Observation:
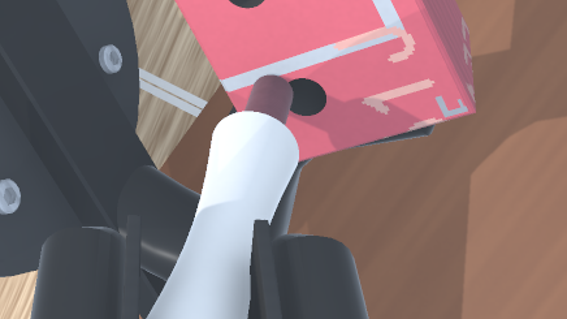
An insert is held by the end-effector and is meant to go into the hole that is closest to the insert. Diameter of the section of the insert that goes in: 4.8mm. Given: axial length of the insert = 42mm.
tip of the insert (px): (273, 91)
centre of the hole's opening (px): (304, 97)
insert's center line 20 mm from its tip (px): (238, 199)
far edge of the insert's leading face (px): (269, 108)
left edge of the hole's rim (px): (282, 91)
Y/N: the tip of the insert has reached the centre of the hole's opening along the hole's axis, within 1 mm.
yes
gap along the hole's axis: 0.2 mm
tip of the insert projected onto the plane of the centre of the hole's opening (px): (273, 90)
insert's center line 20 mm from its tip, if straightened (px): (245, 201)
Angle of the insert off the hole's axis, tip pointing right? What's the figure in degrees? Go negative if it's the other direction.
2
